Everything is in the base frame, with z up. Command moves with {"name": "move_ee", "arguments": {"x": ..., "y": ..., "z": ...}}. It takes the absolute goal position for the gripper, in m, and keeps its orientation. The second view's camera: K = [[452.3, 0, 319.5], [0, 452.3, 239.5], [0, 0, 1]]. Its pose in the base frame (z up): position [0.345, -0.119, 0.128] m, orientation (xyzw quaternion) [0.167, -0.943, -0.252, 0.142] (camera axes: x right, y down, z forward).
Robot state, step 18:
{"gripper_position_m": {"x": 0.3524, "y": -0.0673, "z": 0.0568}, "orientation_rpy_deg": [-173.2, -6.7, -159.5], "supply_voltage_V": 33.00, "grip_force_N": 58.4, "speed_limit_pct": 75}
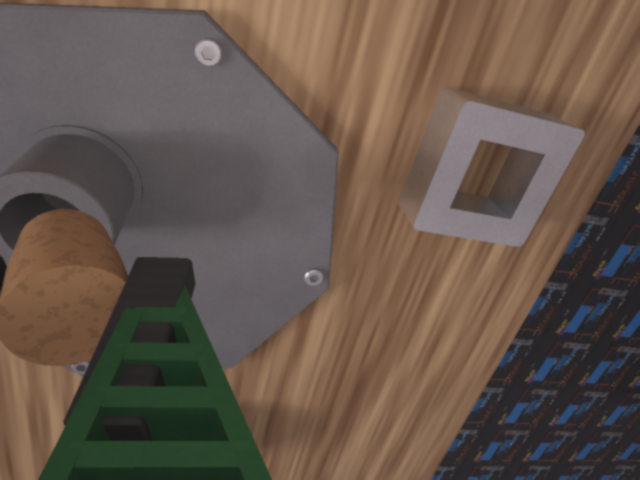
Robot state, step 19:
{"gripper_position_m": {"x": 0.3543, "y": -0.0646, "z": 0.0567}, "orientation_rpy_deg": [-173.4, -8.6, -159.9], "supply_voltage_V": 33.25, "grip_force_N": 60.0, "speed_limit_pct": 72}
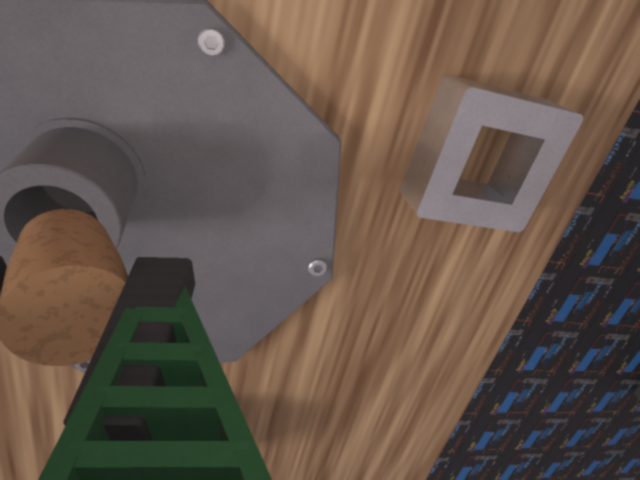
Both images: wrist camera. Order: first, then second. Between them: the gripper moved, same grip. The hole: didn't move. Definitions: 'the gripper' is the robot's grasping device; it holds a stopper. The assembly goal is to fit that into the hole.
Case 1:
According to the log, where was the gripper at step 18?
{"x": 0.3524, "y": -0.0673, "z": 0.0568}
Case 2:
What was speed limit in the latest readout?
72%
